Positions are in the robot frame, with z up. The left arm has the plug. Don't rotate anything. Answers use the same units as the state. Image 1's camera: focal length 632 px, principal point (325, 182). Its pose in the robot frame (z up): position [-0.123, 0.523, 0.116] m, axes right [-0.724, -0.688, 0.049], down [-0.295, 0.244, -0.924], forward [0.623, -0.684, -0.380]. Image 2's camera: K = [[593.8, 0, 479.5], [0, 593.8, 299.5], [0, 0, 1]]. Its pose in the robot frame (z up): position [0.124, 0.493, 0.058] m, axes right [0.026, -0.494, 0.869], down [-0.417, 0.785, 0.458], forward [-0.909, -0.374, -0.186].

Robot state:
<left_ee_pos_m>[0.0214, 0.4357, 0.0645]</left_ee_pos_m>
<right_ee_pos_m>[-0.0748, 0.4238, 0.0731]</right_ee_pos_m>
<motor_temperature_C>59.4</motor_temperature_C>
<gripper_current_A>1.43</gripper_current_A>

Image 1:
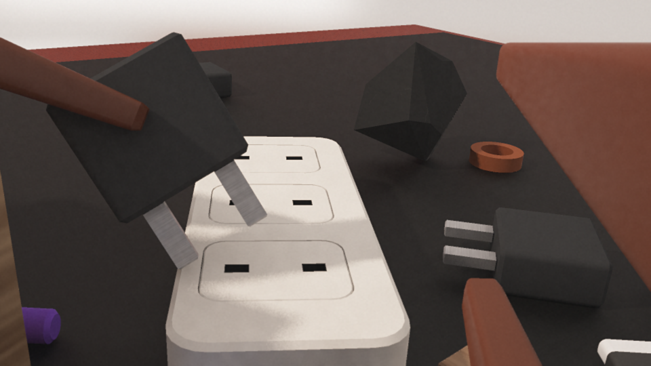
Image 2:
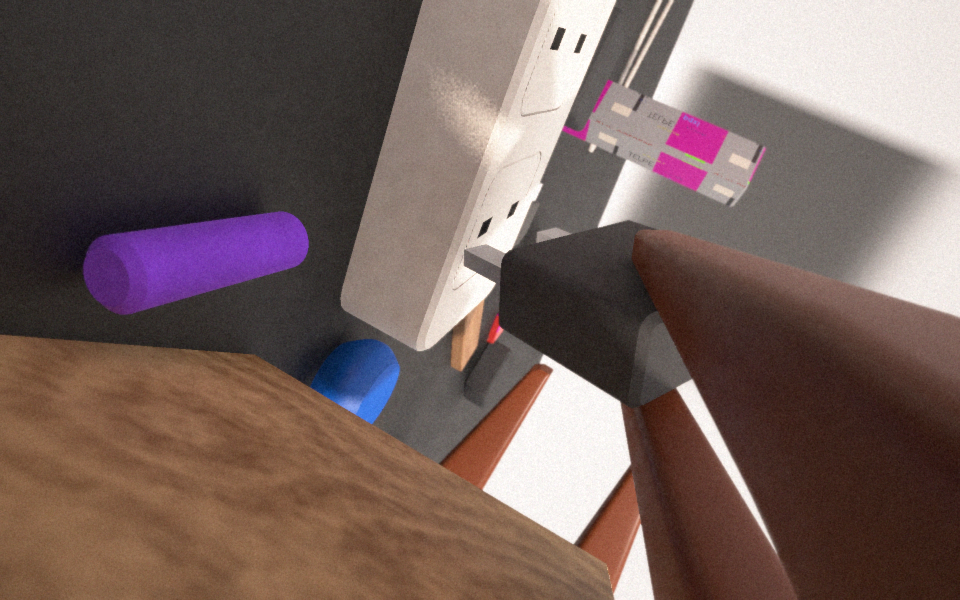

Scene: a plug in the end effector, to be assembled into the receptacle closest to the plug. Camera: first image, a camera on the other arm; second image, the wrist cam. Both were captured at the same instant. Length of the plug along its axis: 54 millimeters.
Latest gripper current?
1.43 A
